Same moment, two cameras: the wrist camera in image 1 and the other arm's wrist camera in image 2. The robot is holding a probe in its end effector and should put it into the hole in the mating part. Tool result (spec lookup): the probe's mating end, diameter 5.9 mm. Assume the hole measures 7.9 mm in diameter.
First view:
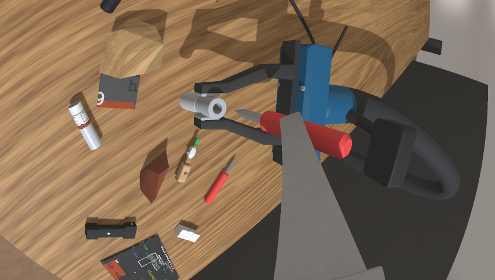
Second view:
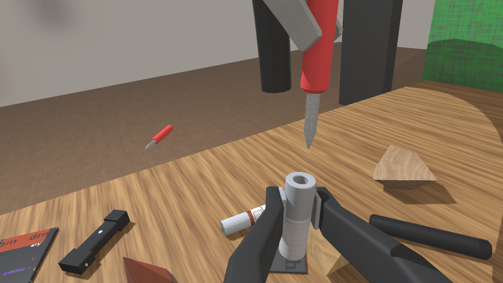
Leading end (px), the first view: [235, 110]
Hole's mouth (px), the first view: [217, 108]
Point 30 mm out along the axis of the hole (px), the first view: [244, 115]
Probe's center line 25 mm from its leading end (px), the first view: [260, 118]
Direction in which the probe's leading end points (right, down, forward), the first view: [-0.64, -0.28, 0.72]
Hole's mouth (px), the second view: [301, 179]
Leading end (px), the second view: [308, 148]
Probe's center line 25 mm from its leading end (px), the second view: [313, 99]
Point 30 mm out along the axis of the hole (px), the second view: [308, 126]
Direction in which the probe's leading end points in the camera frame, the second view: [0.00, 0.90, 0.43]
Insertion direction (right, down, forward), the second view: [-0.03, 0.90, 0.44]
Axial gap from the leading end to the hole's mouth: 19 mm
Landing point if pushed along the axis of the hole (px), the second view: [304, 180]
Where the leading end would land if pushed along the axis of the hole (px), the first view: [219, 106]

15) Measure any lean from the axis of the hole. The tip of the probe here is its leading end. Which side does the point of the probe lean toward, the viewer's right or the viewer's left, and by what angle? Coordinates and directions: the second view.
The viewer's right, 2°

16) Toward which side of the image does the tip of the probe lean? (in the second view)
Right

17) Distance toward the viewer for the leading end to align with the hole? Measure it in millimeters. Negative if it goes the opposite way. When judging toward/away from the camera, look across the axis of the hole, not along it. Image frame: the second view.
-1

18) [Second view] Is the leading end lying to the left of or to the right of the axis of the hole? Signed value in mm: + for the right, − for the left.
+2

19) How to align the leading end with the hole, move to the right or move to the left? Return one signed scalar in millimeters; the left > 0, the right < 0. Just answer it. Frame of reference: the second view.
+2

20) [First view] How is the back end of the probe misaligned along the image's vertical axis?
Tilted down

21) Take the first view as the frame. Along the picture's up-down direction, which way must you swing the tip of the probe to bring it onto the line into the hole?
Downward
